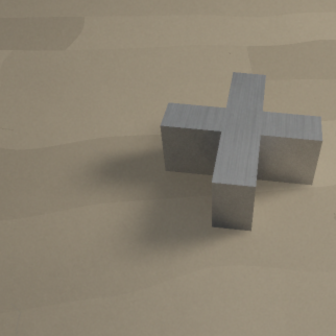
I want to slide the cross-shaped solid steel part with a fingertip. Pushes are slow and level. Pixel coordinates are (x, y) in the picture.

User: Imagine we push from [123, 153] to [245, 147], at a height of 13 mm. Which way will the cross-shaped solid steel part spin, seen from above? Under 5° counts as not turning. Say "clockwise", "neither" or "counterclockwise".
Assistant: neither
